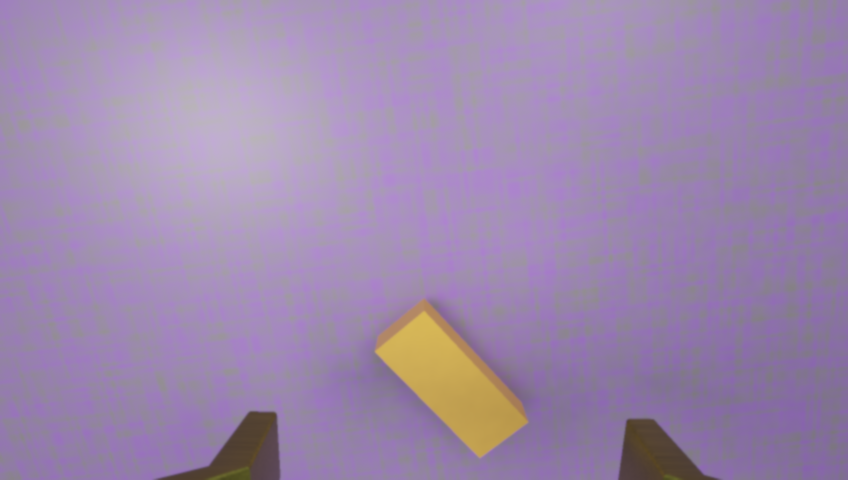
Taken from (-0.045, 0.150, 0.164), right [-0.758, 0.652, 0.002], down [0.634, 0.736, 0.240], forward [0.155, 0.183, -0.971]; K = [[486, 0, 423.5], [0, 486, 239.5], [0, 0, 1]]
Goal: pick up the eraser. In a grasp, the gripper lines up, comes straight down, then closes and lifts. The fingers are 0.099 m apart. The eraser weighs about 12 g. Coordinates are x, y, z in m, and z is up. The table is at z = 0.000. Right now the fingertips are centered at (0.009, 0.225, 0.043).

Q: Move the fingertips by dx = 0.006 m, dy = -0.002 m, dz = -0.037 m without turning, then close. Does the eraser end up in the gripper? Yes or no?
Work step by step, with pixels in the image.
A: Open fingertips: (292, 384) and (564, 389)
Their height above the table: 0.006 m
Way in: clear.
The fingers overlap it by 0.007 m from their tips.
Width at the pads: 0.039 m
Once gripped, the pads press on it head-on.
Weight: about 12 g
Center of mass: (452, 378), 0.006 m horizontally from the middle of where it's gripped
The pads can hold that.
Answer: Yes

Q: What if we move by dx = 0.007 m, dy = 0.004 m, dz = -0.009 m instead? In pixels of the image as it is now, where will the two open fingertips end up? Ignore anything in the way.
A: (281, 446) and (599, 452)

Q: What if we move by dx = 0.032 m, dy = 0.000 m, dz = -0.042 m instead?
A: (250, 422) and (508, 427)
